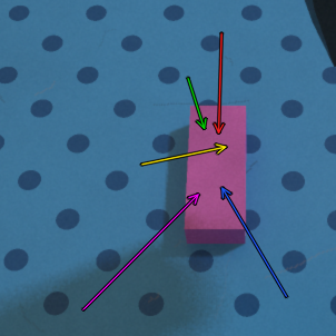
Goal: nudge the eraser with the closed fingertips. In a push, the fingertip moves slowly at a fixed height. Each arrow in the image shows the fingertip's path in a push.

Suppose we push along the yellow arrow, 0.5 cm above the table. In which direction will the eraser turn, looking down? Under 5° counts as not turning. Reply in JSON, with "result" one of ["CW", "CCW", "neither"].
{"result": "CW"}
